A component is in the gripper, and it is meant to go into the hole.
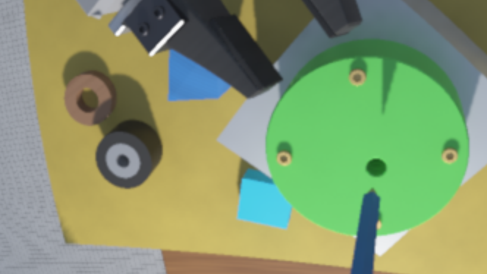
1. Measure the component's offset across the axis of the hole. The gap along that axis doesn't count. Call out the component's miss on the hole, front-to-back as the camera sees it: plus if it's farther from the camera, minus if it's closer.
+3.2 mm
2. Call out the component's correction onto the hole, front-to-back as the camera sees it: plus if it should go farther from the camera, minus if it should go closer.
-3.2 mm
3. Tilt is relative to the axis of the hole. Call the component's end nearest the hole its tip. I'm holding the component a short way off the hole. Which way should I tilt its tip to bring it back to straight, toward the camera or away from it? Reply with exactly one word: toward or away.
toward
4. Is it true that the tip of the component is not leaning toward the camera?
Yes
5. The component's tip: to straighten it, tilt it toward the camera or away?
Toward, by 4.2°.
